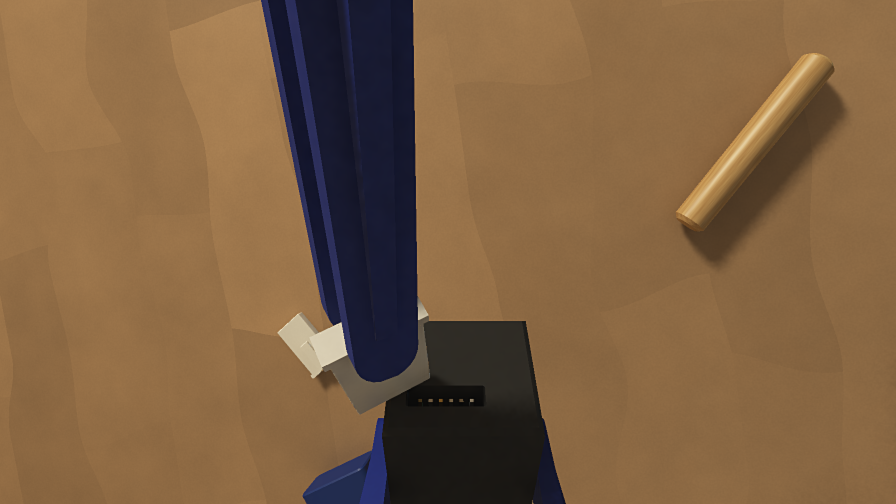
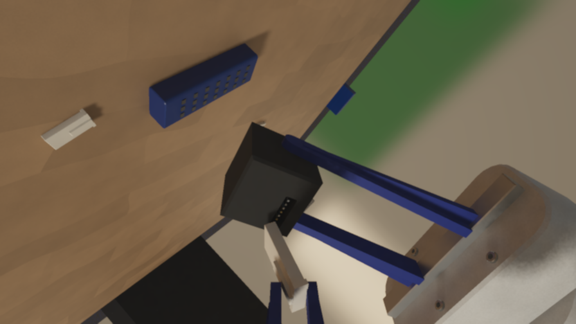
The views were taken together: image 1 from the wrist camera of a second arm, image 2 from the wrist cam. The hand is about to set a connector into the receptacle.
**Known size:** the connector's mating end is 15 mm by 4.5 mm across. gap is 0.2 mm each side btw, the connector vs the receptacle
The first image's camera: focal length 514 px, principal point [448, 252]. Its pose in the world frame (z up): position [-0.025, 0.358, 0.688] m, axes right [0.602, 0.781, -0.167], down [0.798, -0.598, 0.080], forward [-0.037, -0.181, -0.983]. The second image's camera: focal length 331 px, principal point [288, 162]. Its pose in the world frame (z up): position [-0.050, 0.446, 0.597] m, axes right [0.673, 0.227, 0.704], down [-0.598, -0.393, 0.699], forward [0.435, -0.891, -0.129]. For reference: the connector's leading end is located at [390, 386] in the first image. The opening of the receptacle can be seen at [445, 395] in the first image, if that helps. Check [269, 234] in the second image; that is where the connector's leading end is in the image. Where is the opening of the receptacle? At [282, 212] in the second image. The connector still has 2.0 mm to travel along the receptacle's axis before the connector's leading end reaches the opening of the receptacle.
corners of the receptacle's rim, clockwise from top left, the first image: [406, 385], [485, 385], [486, 406], [405, 406]
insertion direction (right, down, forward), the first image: [0.00, 0.80, 0.60]
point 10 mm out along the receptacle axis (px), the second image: [284, 230]
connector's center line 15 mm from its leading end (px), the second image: [284, 265]
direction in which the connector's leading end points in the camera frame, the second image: [-0.40, -0.61, 0.68]
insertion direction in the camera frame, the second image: [-0.09, -0.51, 0.86]
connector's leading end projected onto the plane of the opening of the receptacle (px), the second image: [269, 231]
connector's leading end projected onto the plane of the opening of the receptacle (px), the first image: [391, 393]
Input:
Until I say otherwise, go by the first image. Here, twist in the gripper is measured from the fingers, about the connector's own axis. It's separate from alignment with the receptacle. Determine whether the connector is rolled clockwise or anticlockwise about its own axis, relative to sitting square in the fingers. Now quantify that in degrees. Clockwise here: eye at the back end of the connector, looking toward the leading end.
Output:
clockwise, 3 deg
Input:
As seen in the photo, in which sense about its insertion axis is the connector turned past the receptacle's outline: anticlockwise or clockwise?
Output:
anticlockwise
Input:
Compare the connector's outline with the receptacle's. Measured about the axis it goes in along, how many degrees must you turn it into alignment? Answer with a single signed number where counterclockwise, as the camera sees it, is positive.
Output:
-28 degrees
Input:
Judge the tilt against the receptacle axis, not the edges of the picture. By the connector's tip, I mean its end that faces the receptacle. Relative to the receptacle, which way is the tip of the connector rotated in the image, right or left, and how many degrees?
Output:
Right, 3 degrees
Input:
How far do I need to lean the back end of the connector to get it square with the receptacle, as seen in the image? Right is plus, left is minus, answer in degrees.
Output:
3°
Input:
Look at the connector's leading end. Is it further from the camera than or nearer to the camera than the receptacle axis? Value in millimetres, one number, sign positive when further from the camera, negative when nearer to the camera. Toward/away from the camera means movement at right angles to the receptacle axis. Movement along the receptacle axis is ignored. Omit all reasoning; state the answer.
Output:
1.6
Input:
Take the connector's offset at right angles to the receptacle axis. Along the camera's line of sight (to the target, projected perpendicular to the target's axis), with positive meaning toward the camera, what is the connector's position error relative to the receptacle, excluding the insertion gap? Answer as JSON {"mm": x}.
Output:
{"mm": -1.6}
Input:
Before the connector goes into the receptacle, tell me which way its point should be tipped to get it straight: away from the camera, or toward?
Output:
Toward
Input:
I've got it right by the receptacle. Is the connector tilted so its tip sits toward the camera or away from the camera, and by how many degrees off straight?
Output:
Tip away from the camera, 21°
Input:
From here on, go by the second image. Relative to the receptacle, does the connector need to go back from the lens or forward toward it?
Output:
Forward toward the lens, 8.7 mm.
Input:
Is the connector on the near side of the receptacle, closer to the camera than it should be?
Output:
No
